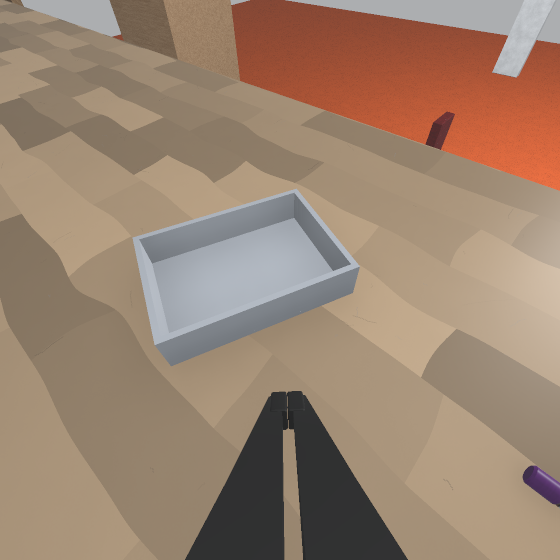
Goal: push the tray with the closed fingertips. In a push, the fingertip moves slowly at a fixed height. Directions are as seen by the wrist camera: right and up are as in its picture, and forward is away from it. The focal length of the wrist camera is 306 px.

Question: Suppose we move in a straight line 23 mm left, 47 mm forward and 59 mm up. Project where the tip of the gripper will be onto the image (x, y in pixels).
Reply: [250, 279]

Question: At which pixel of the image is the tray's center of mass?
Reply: [243, 269]

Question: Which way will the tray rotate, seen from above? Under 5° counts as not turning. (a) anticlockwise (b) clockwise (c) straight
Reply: c
